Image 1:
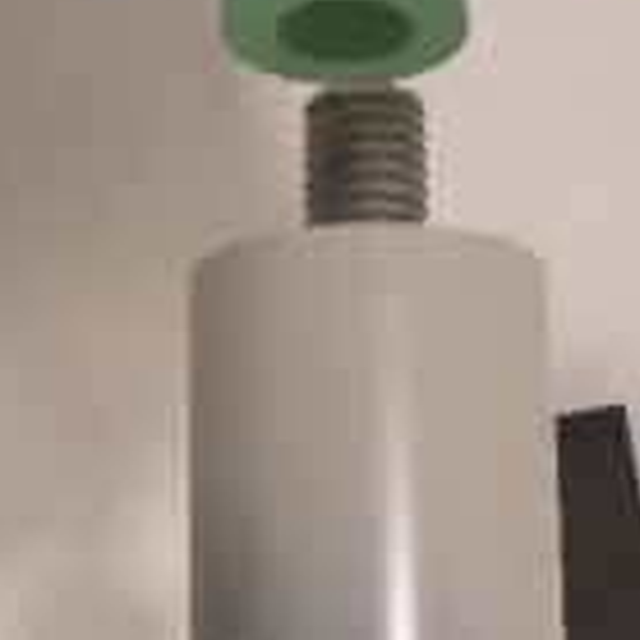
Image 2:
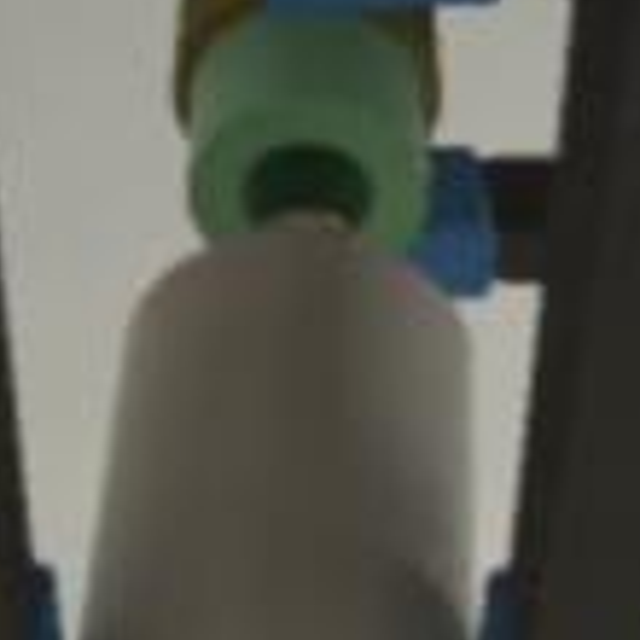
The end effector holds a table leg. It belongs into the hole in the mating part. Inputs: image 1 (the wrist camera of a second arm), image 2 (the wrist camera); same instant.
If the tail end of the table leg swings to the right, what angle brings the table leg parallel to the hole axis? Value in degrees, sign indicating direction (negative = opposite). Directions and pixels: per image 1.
-1
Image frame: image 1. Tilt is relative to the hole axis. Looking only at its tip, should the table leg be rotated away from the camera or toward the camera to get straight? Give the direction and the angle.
Away from the camera, 2°
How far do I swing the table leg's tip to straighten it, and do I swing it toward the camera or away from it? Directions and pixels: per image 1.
2°, away from the camera
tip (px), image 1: [364, 104]
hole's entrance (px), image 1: [344, 31]
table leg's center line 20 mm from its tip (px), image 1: [370, 414]
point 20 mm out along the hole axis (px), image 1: [345, 326]
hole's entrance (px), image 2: [306, 195]
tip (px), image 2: [307, 255]
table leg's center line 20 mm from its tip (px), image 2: [291, 457]
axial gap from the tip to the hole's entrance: 5.3 mm
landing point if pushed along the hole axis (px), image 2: [307, 209]
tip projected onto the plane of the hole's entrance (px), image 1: [363, 31]
